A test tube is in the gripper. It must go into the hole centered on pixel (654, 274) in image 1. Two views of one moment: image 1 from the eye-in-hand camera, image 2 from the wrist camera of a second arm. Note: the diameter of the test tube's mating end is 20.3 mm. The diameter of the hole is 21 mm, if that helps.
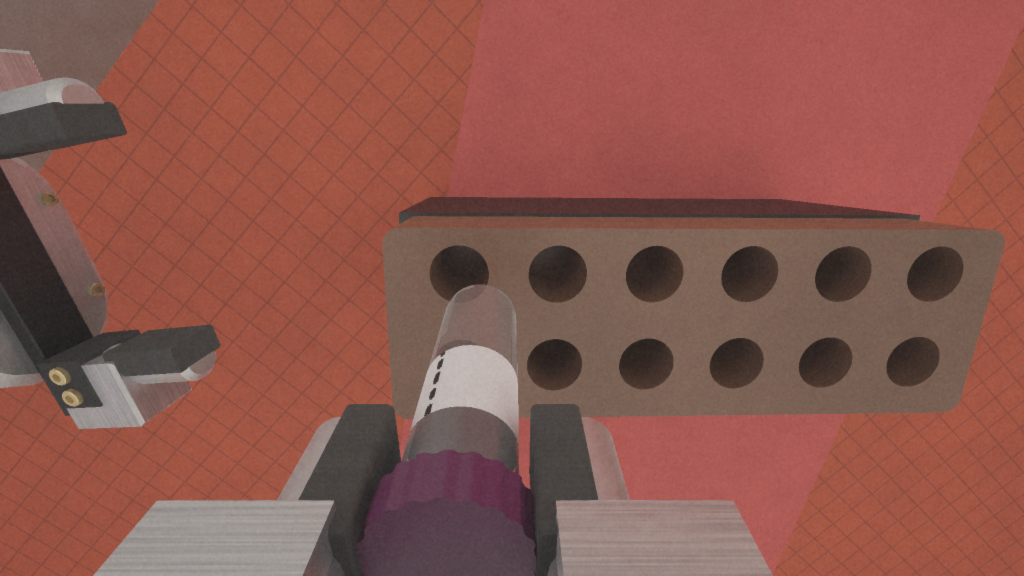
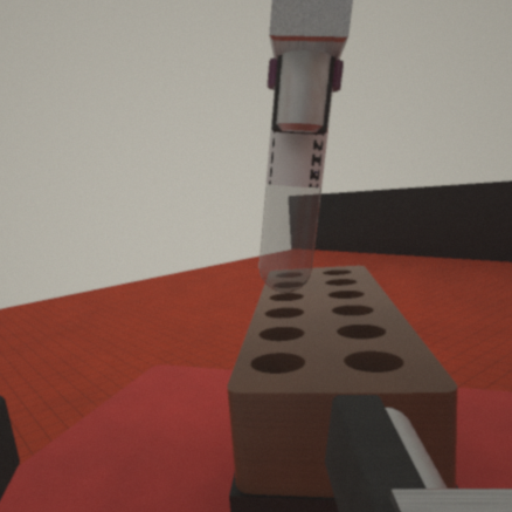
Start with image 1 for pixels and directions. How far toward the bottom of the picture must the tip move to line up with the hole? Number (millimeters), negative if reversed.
-2.6

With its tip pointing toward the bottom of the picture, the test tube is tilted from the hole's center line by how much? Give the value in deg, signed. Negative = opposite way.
-9

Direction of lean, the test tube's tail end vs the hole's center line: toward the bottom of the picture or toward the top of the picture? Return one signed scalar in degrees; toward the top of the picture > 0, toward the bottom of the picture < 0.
-9

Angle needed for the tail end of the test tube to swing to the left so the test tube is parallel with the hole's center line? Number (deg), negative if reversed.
-2

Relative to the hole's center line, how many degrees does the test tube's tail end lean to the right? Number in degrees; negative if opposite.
-2

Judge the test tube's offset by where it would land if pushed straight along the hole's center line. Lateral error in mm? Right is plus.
-61.4 mm

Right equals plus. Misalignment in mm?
-61.4 mm
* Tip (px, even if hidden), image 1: [482, 304]
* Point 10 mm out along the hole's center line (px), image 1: [664, 281]
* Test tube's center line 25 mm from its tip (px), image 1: [476, 348]
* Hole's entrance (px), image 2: [284, 312]
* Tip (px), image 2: [282, 291]
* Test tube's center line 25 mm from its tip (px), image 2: [289, 227]
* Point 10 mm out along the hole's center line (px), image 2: [283, 294]
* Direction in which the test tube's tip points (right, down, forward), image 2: [-0.06, 0.96, 0.26]
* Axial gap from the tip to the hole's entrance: 25.9 mm
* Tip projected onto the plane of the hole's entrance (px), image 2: [286, 354]
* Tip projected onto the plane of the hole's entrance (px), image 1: [484, 283]
